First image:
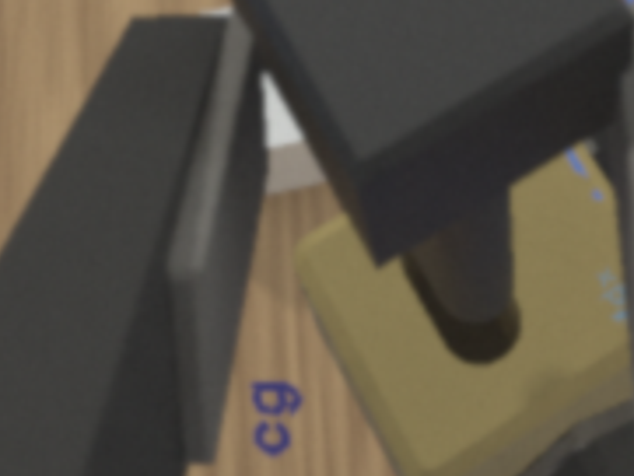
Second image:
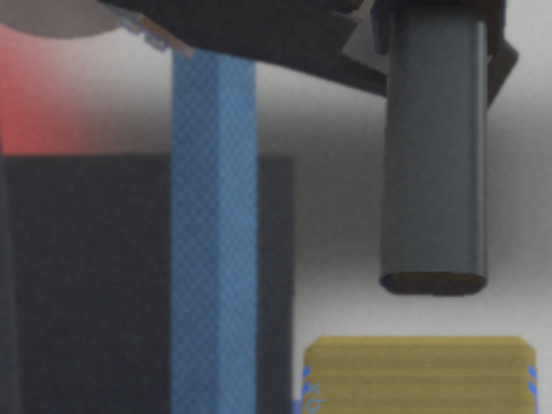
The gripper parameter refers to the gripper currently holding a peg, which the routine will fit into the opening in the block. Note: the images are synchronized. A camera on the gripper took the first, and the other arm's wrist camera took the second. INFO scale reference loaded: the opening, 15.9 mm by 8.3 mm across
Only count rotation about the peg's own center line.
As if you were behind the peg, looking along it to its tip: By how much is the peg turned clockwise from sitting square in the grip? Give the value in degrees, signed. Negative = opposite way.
-30.9
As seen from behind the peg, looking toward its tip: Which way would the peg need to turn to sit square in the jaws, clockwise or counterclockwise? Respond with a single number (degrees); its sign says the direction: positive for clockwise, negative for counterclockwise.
30.9
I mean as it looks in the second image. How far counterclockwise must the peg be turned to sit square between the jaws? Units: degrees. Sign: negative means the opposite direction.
30.9
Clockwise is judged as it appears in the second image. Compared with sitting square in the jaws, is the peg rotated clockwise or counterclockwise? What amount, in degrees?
Clockwise, 30.9°
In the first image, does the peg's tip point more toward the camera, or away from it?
Away
